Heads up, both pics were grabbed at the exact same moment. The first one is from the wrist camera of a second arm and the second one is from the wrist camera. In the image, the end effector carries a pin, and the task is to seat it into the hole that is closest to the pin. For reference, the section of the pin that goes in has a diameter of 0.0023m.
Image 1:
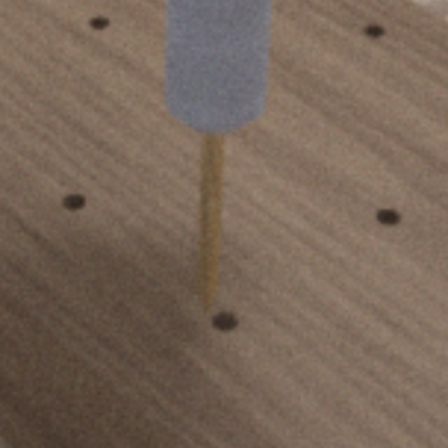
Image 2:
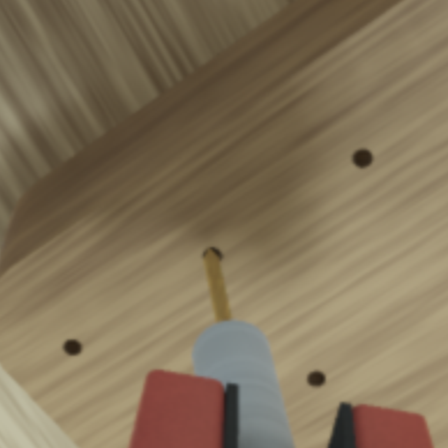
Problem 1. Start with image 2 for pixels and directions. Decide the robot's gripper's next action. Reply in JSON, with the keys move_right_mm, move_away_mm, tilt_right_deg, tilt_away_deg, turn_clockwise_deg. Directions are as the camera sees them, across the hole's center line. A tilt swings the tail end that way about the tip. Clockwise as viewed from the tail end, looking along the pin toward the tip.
{"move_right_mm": 0.5, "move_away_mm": 2.1, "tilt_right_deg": -7, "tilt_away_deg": -1, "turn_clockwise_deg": 0}
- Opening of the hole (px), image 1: (224, 322)
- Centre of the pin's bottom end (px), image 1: (205, 313)
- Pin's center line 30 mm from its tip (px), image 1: (215, 74)
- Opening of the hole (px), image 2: (212, 256)
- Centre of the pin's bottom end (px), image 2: (208, 249)
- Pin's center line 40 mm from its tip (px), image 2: (243, 413)
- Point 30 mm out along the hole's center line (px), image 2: (207, 370)
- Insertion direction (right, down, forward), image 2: [0.00, -0.51, 0.86]
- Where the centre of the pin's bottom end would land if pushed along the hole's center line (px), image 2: (209, 243)
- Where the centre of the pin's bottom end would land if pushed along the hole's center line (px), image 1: (205, 326)
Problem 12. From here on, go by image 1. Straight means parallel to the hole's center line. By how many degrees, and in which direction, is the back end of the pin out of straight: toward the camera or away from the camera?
7.3°, away from the camera
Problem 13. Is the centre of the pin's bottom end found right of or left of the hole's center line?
Left
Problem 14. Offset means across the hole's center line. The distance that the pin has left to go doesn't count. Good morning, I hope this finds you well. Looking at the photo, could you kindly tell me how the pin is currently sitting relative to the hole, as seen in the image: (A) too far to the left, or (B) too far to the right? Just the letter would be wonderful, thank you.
A
